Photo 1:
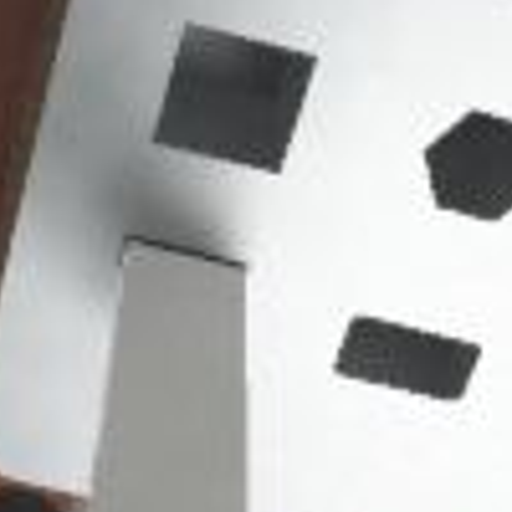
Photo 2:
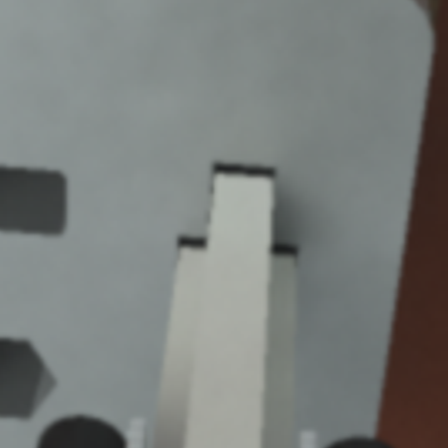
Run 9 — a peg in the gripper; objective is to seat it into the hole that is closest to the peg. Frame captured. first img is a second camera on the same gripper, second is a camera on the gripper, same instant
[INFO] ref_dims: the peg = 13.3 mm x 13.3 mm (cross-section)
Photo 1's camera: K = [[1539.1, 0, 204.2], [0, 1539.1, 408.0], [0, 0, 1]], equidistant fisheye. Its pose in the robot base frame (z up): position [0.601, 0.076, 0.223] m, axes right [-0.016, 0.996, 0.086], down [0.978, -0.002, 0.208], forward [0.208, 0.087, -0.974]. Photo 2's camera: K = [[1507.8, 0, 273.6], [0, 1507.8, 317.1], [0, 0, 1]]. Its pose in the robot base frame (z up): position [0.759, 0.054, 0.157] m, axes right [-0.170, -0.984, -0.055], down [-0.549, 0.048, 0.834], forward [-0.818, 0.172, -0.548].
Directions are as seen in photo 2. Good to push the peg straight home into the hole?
Yes. It's lined up and straight, so push it straight in.
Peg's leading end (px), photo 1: (171, 306)
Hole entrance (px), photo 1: (172, 302)
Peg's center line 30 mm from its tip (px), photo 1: (159, 467)
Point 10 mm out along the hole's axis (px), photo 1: (169, 349)
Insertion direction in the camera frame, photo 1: [0.02, -0.56, 0.83]
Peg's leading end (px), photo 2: (240, 228)
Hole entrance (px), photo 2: (240, 219)
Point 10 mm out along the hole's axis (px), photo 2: (236, 265)
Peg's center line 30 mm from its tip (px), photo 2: (227, 386)
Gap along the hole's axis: 1.6 mm
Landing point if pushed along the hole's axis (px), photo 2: (240, 221)
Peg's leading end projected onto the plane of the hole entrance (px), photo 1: (172, 299)
